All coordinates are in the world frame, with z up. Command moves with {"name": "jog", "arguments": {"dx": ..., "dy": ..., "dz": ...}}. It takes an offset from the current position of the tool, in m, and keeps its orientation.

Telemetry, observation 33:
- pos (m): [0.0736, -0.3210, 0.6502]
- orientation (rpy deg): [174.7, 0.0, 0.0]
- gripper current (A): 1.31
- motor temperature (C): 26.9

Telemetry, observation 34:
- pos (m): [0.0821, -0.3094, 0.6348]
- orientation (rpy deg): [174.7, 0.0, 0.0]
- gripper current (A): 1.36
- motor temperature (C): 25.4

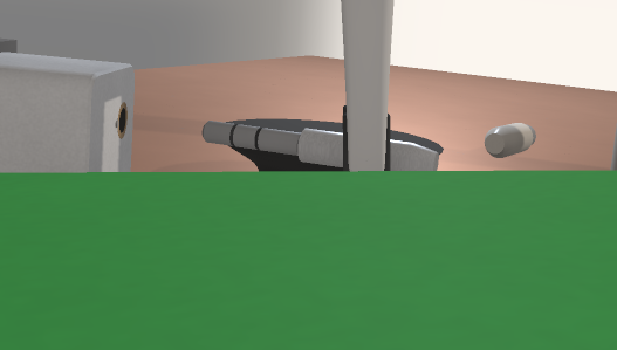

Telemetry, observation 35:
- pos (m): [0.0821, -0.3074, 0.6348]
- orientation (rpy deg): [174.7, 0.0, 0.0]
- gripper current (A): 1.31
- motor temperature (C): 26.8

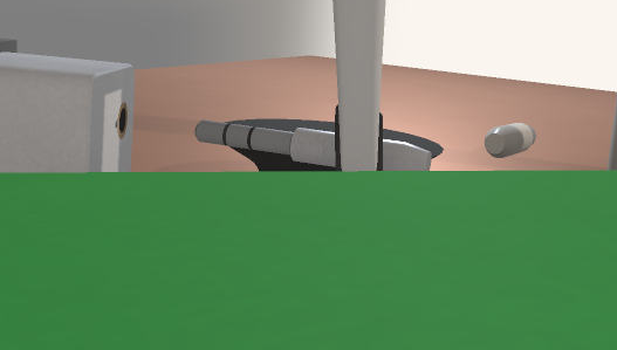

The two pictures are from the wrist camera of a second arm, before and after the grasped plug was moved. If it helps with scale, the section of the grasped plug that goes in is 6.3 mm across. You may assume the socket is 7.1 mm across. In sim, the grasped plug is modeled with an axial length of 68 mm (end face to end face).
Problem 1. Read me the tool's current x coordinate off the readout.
0.0821
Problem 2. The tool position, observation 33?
[0.0736, -0.3210, 0.6502]
